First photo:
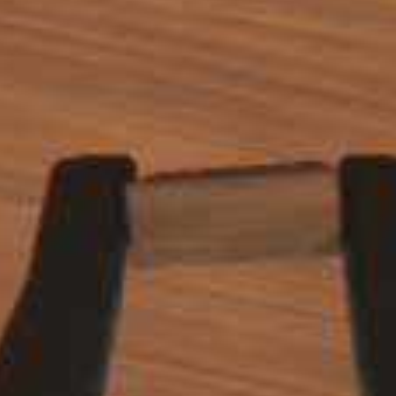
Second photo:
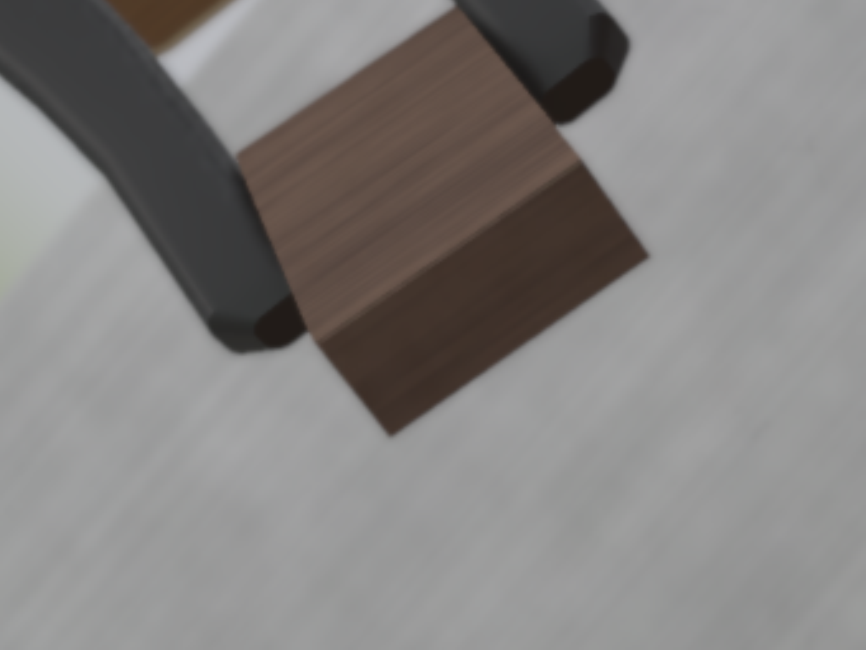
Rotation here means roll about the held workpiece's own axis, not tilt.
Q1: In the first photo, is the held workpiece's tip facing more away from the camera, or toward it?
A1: away

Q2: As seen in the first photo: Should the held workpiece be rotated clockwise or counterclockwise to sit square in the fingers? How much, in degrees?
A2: clockwise, 4 deg

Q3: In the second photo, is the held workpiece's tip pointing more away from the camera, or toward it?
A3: toward

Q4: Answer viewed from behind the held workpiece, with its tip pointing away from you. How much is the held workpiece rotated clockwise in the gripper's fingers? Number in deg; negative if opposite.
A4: -4

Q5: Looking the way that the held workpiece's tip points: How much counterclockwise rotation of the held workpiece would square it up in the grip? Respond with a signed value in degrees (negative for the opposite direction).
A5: -4

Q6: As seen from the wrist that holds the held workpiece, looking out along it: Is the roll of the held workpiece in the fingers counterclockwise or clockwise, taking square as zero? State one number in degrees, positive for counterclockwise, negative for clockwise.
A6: 4
